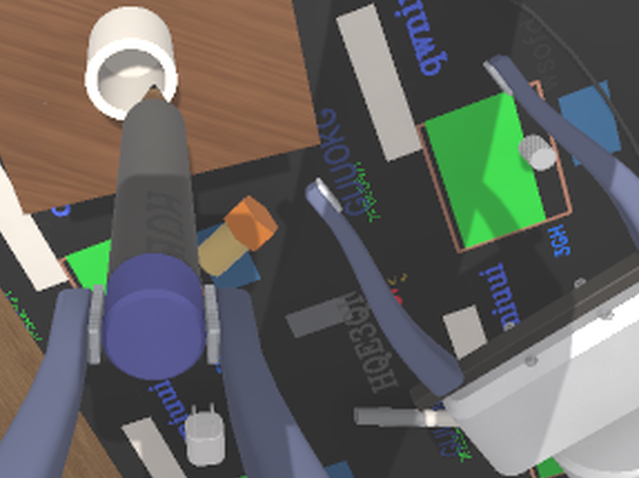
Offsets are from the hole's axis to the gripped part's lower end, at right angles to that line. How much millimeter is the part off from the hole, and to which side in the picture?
8 mm to the right

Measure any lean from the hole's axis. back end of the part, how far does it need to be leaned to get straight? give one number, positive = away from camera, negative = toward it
+8°

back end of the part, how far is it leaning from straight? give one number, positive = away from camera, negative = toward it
-8°

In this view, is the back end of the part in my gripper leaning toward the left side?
Yes
